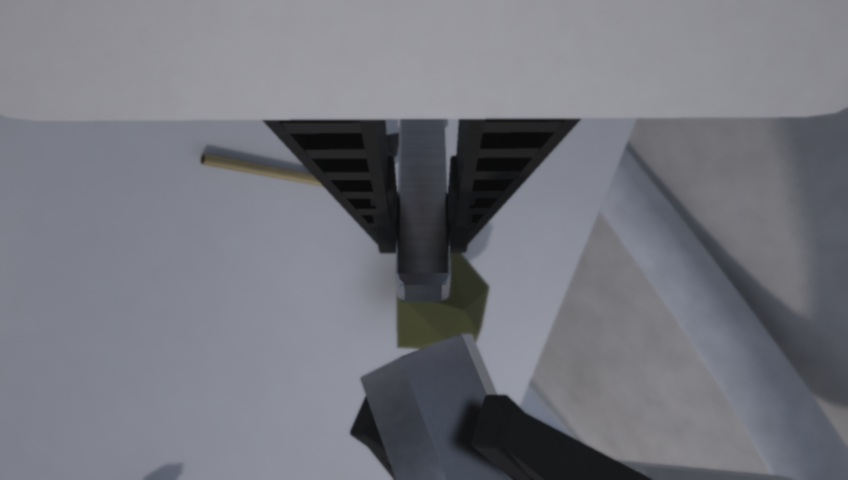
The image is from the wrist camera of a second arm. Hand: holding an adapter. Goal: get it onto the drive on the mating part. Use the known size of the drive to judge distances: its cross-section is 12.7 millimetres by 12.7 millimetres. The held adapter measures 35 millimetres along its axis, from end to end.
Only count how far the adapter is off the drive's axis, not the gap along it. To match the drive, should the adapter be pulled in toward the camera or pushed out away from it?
Pulled in
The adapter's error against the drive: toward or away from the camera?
Away
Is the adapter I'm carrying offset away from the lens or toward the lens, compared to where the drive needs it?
It's offset away from the lens.
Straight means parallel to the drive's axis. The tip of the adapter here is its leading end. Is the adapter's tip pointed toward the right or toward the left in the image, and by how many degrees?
Toward the left, 22°
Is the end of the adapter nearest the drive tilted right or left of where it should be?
left
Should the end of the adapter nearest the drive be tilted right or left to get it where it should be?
right
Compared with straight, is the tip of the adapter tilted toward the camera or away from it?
The tip is tilted 15° toward the camera.
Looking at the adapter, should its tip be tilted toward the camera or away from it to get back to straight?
away
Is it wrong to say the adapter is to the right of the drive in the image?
Yes
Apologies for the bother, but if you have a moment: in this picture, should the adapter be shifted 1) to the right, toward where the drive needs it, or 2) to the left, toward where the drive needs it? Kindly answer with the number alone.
1
